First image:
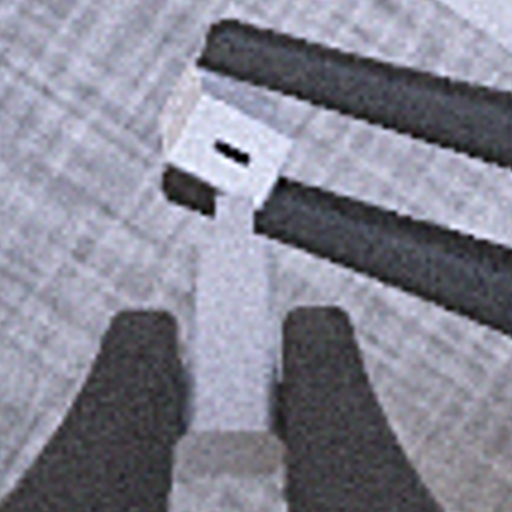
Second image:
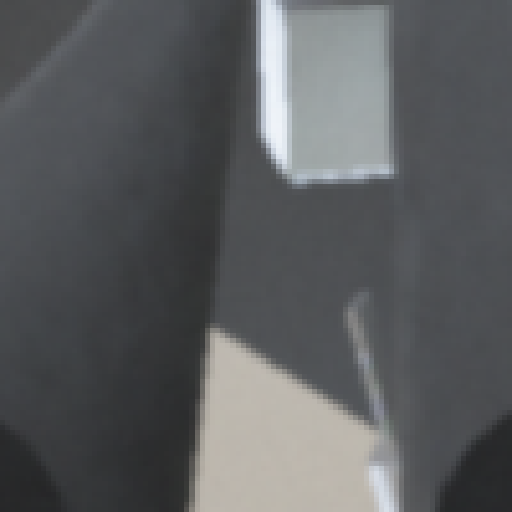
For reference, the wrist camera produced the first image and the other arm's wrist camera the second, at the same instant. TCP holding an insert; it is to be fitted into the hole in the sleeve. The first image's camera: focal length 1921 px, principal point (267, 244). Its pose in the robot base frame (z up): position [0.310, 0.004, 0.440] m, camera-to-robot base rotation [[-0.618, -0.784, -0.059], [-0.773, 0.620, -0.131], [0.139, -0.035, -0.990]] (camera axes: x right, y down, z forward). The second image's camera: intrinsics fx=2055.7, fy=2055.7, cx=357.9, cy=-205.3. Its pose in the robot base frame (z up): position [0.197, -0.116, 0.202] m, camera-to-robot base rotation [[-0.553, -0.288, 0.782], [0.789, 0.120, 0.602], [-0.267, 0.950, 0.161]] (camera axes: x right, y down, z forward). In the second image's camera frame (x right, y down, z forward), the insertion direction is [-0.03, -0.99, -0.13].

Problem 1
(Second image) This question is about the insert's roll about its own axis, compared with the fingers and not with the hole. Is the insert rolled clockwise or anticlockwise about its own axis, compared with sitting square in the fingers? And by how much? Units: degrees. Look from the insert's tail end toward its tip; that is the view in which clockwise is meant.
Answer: Hard to tell from this view: probably between 23° clockwise and 9° anticlockwise. A closer look or another angle would help.

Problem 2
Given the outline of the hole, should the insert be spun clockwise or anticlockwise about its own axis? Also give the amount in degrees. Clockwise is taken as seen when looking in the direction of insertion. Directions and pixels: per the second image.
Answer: Unclear from this view: probably between 50° clockwise and 18° clockwise. I'd look again from closer, or from another side.

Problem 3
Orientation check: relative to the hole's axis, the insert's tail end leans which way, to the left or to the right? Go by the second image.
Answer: Right

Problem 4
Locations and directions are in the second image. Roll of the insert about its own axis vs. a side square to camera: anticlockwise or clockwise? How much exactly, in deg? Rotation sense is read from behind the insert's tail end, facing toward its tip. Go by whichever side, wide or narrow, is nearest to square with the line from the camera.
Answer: Hard to tell from this view: probably between 9° anticlockwise and 59° anticlockwise. A closer look or another angle would help.
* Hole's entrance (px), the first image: (232, 153)
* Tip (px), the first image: (234, 196)
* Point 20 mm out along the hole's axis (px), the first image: (247, 200)
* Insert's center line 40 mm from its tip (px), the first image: (230, 428)
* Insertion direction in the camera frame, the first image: [-0.09, -0.26, 0.96]
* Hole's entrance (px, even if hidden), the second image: (328, 156)
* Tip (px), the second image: (358, 300)
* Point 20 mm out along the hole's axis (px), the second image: (336, 417)
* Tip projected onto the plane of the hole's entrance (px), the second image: (354, 156)
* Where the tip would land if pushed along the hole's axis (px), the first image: (227, 170)

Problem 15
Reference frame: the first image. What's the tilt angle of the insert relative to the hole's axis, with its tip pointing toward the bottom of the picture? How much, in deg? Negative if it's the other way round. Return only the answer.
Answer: -12

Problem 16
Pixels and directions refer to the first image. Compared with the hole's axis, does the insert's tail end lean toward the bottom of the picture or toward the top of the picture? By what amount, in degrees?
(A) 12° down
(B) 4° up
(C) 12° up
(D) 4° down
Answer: A
